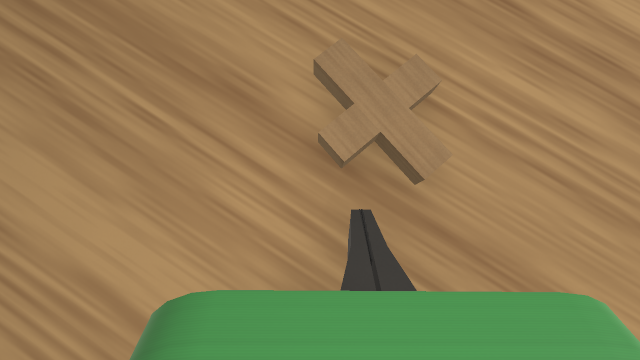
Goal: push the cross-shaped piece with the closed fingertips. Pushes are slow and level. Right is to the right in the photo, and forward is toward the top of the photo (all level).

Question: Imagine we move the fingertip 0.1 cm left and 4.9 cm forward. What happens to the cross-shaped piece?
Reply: It slides, and turns clockwise by about 35° (seen from above).

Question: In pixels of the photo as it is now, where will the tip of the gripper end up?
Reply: (353, 114)

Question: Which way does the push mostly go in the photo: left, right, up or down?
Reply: up

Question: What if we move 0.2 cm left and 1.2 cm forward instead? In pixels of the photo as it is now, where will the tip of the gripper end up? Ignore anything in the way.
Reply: (353, 195)

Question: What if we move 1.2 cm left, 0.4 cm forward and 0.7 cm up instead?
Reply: (330, 212)
